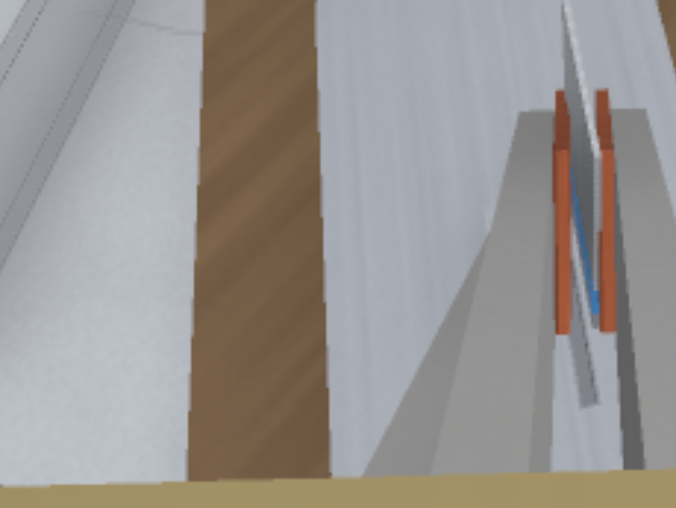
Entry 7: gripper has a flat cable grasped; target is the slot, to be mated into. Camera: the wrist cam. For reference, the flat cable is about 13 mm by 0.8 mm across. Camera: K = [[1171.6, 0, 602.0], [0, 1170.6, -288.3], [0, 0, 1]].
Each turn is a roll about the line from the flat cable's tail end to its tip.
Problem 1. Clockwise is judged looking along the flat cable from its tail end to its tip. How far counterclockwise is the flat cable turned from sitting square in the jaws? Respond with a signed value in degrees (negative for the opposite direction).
10
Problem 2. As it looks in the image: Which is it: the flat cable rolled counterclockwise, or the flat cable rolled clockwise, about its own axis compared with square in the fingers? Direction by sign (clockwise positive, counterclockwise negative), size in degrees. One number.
-10
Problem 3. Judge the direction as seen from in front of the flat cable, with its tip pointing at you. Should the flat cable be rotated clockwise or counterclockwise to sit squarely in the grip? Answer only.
counterclockwise
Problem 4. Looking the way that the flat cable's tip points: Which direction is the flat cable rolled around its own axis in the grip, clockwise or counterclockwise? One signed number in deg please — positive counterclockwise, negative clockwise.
10
